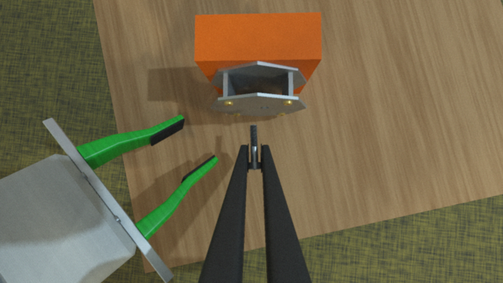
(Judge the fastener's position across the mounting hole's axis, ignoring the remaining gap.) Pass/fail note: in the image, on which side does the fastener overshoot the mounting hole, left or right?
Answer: Left

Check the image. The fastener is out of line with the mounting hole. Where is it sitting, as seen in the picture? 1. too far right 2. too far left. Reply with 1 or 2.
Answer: 2

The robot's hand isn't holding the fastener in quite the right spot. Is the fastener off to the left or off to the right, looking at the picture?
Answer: It's off to the left.
